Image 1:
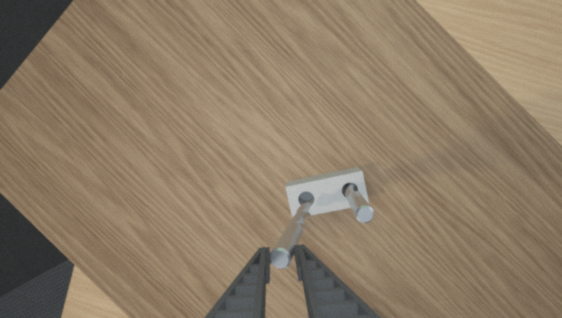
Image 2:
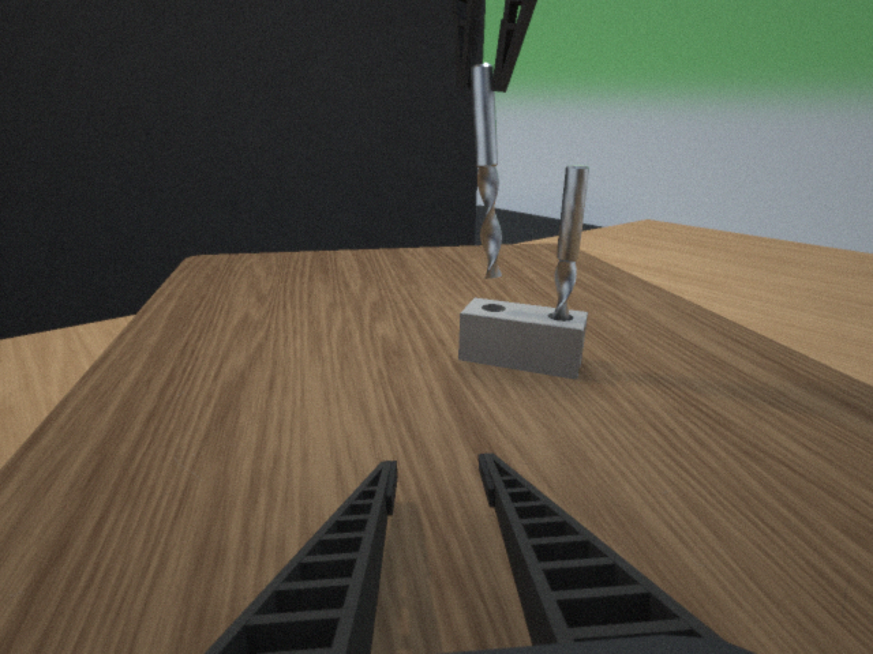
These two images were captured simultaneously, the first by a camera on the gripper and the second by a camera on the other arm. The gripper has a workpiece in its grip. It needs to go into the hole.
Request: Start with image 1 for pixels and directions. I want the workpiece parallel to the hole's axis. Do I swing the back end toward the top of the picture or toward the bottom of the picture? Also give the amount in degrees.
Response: 0 degrees

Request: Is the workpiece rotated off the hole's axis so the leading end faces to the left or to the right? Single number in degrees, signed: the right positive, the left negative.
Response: 7

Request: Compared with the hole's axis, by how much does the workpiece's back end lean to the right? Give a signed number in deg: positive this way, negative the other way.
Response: -7

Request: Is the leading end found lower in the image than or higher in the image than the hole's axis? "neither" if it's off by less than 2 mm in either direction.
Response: lower

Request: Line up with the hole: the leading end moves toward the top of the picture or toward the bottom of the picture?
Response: up
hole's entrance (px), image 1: (306, 199)
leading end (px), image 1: (306, 208)
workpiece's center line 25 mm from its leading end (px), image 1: (301, 218)
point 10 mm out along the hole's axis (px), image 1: (306, 202)
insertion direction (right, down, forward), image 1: [0.08, -0.10, 0.99]
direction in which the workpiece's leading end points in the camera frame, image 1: [0.20, -0.10, 0.97]
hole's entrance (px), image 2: (493, 307)
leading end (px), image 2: (493, 276)
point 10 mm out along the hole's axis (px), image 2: (494, 288)
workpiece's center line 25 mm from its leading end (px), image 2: (490, 225)
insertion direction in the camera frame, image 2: [-0.02, 0.93, 0.37]
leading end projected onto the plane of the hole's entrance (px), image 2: (491, 309)
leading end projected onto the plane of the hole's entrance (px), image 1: (306, 203)

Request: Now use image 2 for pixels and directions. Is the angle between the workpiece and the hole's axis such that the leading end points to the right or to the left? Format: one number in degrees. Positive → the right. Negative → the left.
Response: 6
